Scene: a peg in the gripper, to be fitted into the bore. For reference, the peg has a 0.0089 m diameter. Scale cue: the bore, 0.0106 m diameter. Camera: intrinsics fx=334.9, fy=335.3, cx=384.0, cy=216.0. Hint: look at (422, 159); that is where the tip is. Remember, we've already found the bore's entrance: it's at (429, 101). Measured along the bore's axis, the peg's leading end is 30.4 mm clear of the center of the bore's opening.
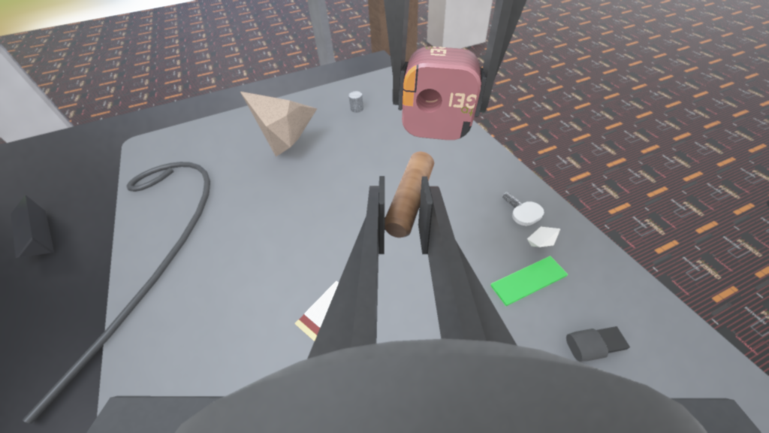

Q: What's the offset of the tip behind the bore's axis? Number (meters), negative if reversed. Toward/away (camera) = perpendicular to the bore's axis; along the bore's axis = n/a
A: +0.0059
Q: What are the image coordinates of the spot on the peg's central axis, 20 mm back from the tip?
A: (408, 197)
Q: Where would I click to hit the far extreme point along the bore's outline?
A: (427, 112)
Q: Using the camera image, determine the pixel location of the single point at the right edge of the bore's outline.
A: (442, 102)
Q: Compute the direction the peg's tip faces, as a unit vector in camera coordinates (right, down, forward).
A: [0.31, -0.71, 0.63]
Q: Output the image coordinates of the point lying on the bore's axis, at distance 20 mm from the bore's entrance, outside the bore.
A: (425, 129)
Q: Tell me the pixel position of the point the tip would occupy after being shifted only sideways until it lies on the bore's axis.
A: (423, 146)
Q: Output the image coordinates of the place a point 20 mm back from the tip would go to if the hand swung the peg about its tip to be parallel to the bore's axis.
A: (417, 199)
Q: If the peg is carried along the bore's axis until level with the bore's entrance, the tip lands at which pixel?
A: (428, 114)
